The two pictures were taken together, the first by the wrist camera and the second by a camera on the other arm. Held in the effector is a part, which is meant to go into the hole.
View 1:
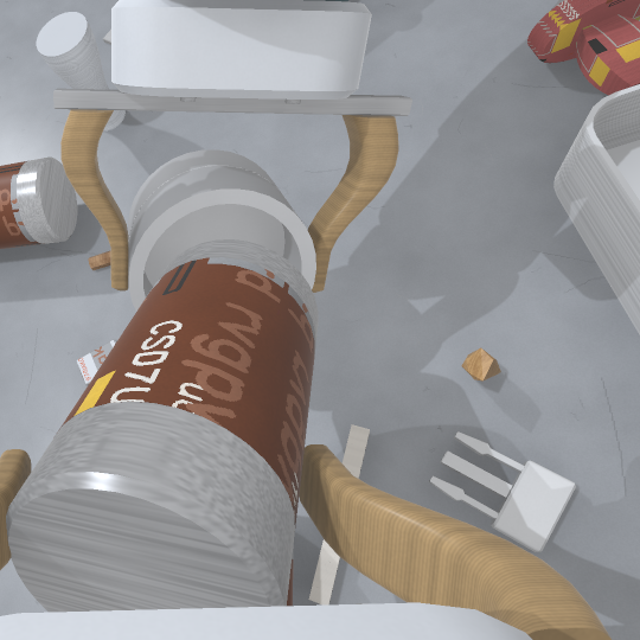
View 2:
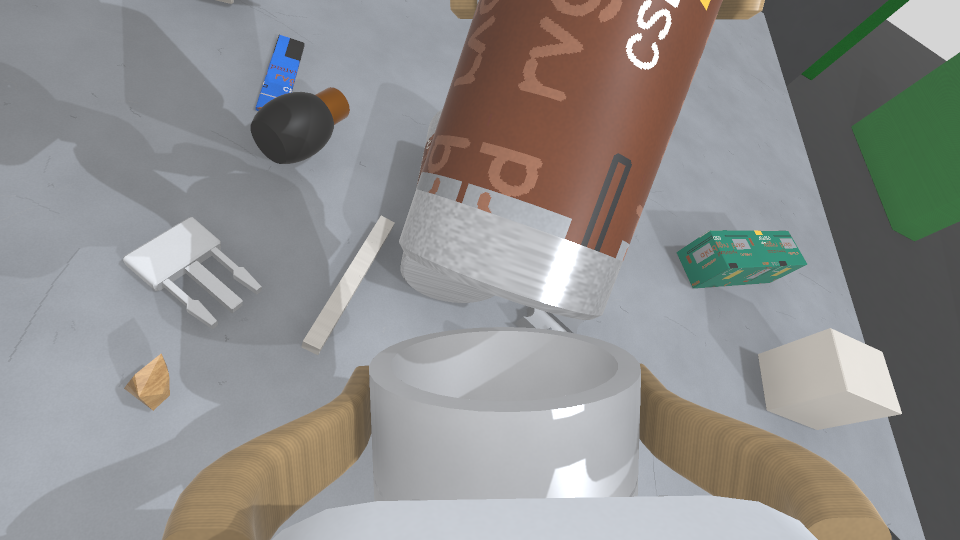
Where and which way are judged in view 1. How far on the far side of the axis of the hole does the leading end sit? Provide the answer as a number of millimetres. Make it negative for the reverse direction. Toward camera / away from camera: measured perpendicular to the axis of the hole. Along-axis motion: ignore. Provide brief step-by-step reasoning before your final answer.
View 1: leading end at (233, 313), hole at (222, 279)
View 2: leading end at (498, 282), hole at (502, 357)
Let g be the gap along the axis, d the offset away from view 1's camera, and s the offset to the right in view 1
s ≈ 0.0 mm
In view 1 it looks 12.5 mm out along the axis: 0.49 g + 0.87 d = 12.5
In view 2 it looks 20.2 mm out along the axis: 0.96 g + 0.27 d - 0.13 s = 20.2
Solving: g = 20.2 mm, d = 3.0 mm
Final answer: 3.0
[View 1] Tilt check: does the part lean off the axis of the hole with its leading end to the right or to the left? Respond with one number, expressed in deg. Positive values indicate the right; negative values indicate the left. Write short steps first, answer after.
Leading end at (233, 313)
50 mm back along its center line: (200, 401)
If it were straight, that would be at (263, 408)
The difference has a component of 57.9 px to the left
At about 3.63 px/mm, that's 57.9 / 3.63 = 16.0 mm
Its rear end leans asin(16.0 / 50) = 19° that way, so its leading end points to the right
Final answer: 19
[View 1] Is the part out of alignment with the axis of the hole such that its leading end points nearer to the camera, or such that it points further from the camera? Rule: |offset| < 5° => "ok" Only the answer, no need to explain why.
further
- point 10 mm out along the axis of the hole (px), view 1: (226, 292)
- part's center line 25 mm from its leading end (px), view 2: (529, 194)
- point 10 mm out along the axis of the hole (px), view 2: (502, 321)
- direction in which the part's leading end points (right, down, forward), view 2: [-0.33, 0.94, 0.09]
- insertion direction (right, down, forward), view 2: [0.01, 0.99, 0.11]
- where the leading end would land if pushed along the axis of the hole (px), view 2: (498, 355)
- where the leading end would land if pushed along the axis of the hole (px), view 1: (224, 285)
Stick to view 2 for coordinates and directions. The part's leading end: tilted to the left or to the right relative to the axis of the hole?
left
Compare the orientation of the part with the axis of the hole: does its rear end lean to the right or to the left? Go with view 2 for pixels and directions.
right
